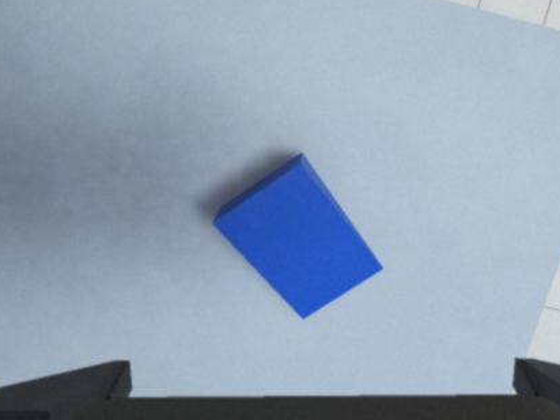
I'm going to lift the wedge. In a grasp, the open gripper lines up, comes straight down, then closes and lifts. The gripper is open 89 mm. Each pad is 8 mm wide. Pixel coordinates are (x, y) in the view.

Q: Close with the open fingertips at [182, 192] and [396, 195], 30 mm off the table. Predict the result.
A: The fingers miss it, and close on air.
